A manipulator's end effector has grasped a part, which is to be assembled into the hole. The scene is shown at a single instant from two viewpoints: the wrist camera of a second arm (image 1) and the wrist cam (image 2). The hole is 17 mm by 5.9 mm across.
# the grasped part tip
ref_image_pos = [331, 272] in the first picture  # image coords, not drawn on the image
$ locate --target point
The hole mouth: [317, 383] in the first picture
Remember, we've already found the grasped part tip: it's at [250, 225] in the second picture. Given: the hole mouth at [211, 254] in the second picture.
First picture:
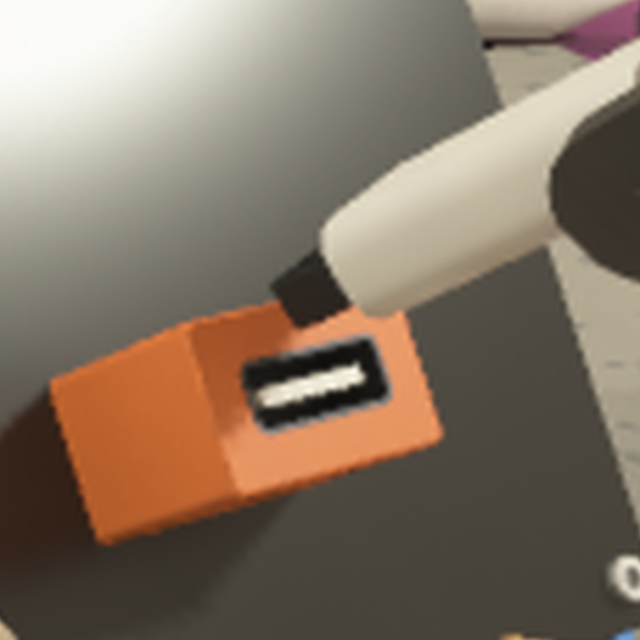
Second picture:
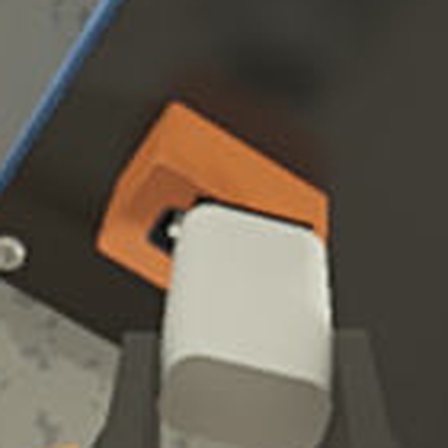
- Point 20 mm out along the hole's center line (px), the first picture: [468, 325]
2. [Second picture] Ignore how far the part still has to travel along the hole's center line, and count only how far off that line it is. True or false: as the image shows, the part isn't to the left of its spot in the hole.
True
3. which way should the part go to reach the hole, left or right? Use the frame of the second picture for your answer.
left
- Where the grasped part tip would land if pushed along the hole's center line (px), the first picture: [294, 288]
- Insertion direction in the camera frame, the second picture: [0.04, -0.48, 0.88]
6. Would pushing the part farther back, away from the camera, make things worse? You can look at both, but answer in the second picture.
No
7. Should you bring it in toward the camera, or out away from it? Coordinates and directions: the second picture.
Out away from it
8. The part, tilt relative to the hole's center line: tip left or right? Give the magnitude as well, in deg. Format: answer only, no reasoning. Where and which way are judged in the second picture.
Left, 2°
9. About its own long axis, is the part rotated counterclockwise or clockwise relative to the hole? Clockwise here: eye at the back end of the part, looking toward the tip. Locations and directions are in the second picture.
Counterclockwise
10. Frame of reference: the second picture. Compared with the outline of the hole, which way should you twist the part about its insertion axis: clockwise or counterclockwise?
Twist it clockwise.
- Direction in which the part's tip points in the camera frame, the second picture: [0.00, -0.45, 0.89]
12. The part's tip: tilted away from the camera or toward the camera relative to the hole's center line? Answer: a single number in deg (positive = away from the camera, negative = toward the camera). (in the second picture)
+2
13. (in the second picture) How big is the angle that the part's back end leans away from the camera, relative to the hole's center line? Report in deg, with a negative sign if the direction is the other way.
-2
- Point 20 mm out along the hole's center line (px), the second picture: [197, 327]
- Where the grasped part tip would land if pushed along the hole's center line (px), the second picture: [252, 208]
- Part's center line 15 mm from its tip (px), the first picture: [445, 215]
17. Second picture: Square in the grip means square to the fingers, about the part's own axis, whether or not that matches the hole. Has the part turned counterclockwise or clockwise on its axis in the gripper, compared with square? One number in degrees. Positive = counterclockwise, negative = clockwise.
-15
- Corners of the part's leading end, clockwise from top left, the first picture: [266, 286], [365, 210], [395, 258], [297, 335]
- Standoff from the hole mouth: 5.3 mm
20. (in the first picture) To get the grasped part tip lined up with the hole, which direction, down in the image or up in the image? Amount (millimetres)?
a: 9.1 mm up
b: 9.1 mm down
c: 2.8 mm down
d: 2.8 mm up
b
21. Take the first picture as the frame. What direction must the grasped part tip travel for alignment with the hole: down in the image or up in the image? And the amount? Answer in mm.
Down, 9.1 mm
